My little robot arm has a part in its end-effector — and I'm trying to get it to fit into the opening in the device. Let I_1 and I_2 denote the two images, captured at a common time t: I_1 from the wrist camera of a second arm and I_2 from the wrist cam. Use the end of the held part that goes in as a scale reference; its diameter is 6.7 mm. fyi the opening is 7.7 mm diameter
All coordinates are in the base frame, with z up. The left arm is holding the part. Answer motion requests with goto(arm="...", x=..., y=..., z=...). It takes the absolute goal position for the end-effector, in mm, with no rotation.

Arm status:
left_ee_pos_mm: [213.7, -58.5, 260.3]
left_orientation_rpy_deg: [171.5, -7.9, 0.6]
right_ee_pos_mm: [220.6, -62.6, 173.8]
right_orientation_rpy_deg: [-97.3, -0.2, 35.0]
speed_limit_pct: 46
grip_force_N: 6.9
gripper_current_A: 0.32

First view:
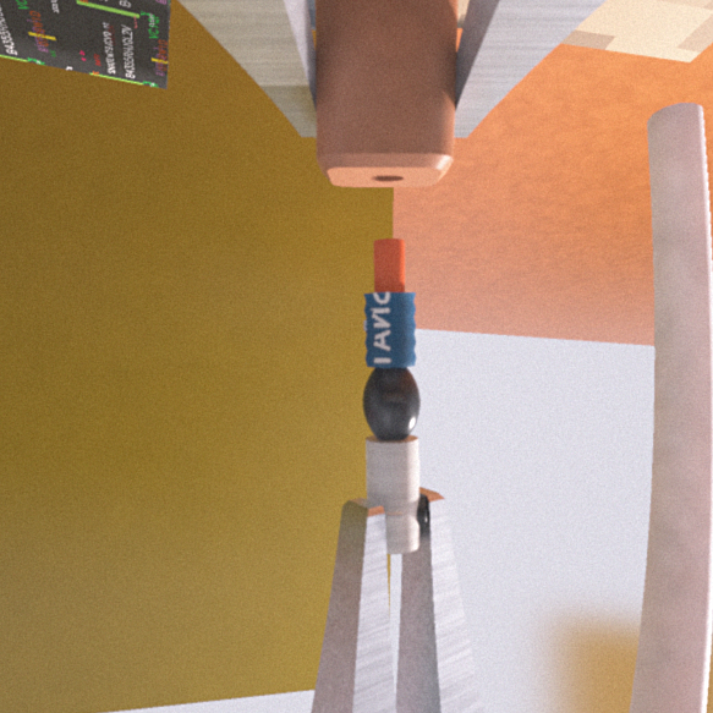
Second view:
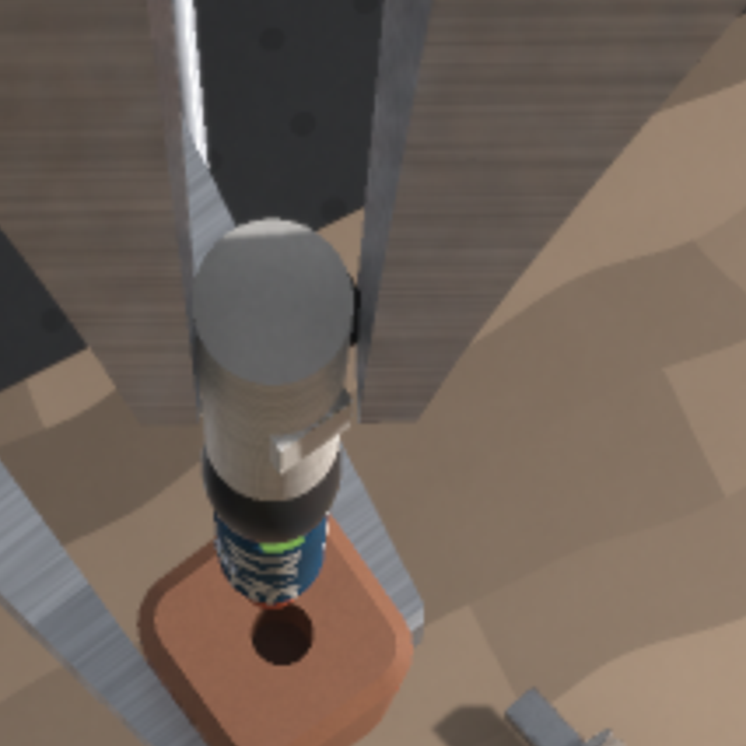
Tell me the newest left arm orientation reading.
[171.5, -7.9, 0.6]
